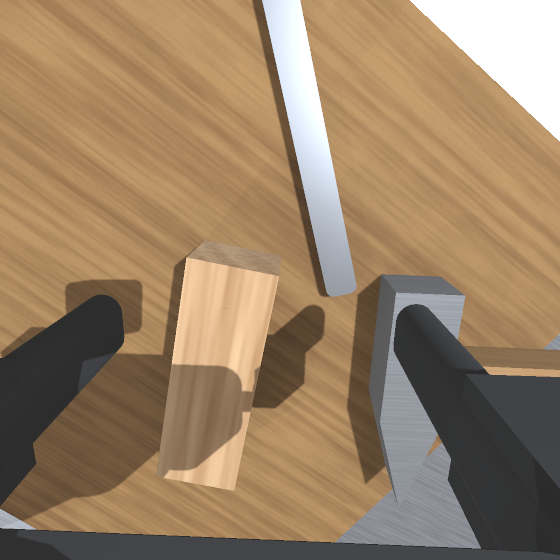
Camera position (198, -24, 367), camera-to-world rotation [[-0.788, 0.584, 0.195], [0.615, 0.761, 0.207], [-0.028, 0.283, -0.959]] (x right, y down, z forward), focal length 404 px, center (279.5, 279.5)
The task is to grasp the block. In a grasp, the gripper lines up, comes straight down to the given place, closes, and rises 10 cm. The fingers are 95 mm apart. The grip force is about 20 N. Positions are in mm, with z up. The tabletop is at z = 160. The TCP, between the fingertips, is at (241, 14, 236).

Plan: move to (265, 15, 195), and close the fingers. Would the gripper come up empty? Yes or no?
No
